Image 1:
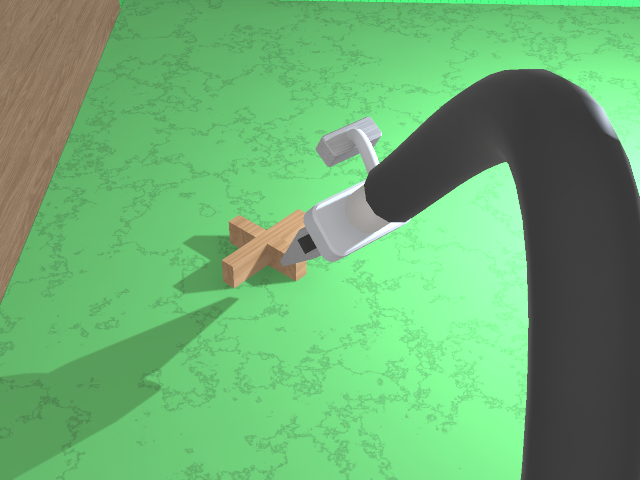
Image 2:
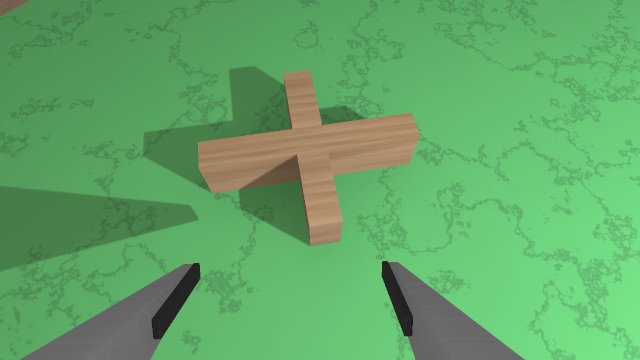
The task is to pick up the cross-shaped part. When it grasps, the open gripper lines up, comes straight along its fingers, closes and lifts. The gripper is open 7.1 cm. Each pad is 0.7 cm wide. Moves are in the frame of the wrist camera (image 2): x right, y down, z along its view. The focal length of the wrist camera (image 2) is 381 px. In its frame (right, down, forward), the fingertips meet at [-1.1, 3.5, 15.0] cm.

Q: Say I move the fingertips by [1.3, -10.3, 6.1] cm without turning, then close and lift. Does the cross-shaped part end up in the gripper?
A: No
